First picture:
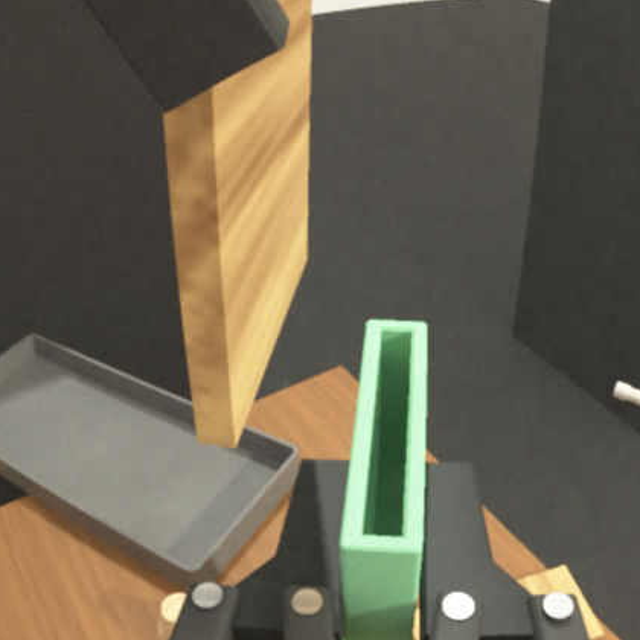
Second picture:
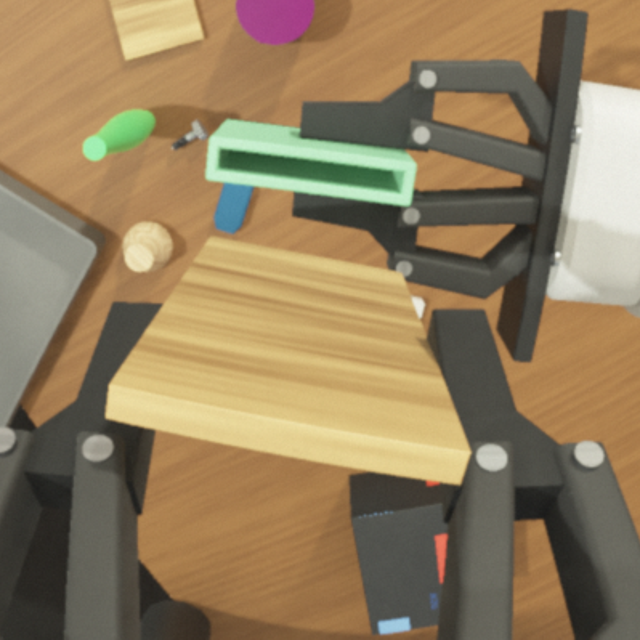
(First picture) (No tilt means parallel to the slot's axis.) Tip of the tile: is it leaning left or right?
Left.
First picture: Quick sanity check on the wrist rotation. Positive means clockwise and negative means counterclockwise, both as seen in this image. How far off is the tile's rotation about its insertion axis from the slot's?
3°
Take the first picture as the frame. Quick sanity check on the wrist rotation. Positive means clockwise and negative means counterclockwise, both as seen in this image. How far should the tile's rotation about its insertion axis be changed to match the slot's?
-3°
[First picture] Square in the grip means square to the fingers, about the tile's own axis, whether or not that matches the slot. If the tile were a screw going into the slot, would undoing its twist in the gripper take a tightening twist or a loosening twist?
It would take a loosening twist of 10 degrees.
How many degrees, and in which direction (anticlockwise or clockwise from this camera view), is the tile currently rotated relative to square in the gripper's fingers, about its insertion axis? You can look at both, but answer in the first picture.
10°, clockwise
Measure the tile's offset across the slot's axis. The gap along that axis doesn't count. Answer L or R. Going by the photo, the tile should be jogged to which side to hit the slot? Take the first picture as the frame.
R
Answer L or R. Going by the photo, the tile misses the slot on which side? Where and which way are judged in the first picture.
L
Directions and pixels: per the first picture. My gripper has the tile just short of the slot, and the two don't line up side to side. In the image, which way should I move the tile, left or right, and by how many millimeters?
Right, 19.5 mm
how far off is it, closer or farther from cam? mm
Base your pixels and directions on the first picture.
farther, 1.8 mm
